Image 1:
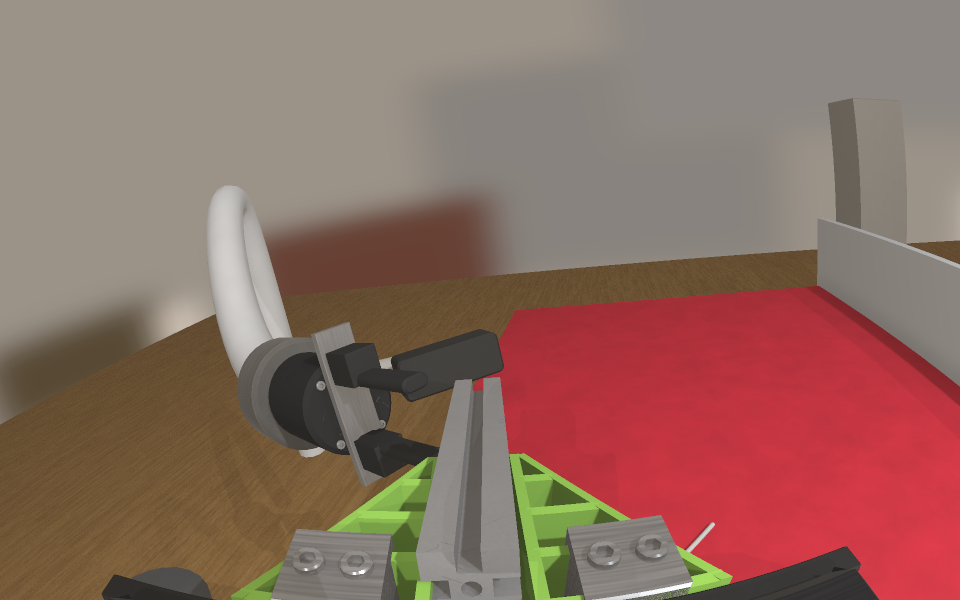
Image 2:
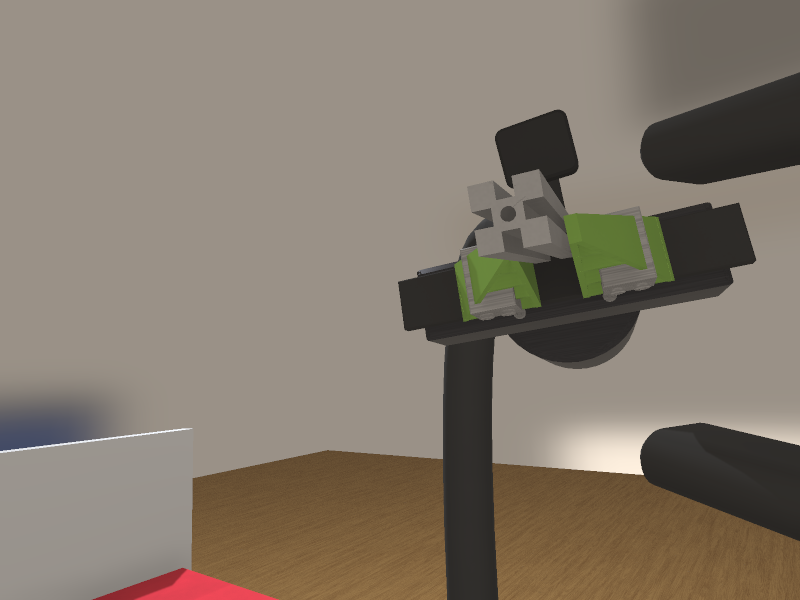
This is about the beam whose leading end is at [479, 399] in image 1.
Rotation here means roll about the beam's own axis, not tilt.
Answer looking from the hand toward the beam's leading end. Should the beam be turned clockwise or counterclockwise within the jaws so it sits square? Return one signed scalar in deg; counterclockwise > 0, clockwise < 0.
-3

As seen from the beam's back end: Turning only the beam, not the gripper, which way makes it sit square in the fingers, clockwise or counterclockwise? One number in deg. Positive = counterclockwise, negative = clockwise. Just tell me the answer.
-3
